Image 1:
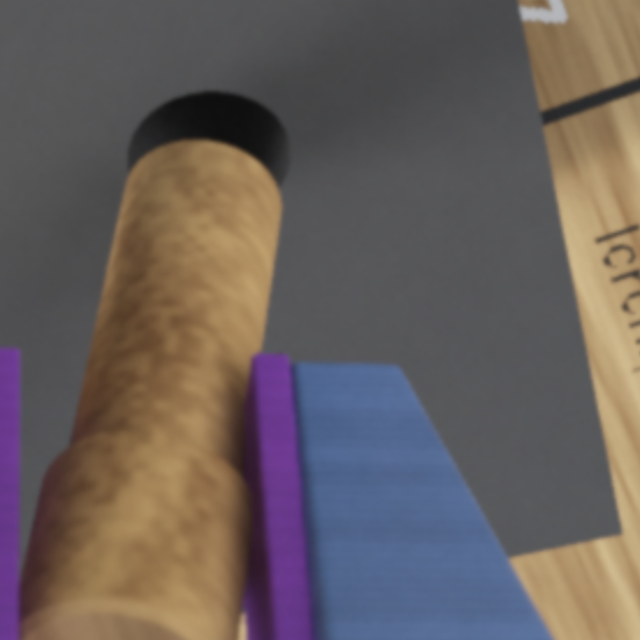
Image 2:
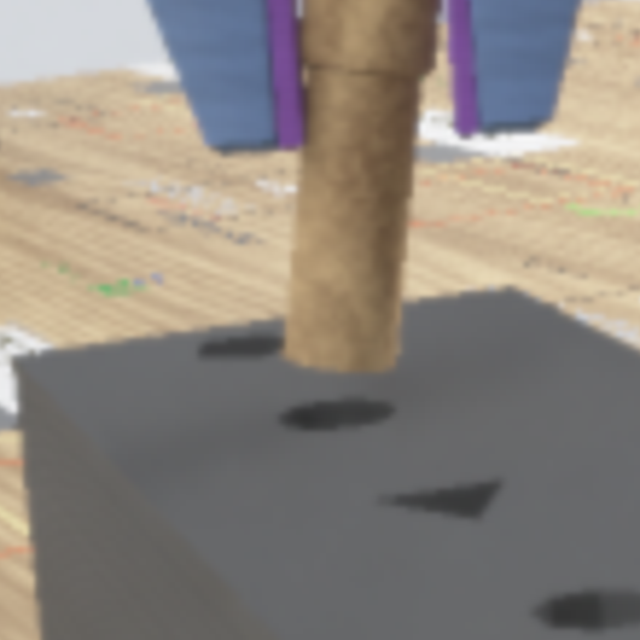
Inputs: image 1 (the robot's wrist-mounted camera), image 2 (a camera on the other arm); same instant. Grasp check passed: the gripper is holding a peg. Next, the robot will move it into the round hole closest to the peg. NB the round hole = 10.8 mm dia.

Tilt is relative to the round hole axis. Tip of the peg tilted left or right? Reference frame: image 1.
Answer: Right
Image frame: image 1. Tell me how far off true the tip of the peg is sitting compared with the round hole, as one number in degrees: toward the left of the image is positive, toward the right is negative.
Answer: -10°
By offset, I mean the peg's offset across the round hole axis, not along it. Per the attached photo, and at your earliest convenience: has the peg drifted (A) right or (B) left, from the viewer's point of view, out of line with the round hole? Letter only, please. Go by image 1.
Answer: B
